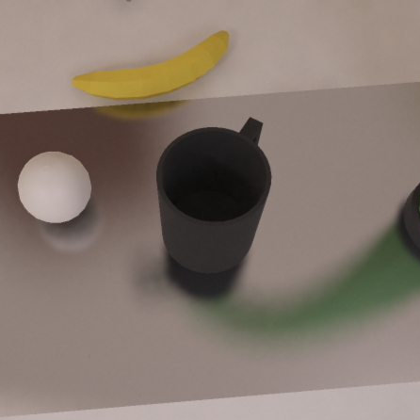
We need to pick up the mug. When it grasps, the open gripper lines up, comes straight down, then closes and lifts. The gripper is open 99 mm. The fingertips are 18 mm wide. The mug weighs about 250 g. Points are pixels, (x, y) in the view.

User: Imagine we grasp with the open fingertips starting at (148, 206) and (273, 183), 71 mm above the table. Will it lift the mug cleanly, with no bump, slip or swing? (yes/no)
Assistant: yes
